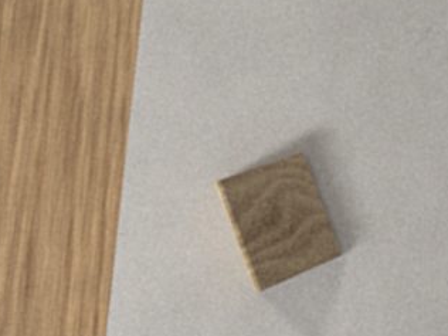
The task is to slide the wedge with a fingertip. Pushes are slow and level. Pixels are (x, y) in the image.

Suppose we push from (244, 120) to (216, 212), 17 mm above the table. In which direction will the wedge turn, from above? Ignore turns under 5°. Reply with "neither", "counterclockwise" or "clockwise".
counterclockwise

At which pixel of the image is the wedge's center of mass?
(267, 223)

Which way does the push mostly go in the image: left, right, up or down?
down
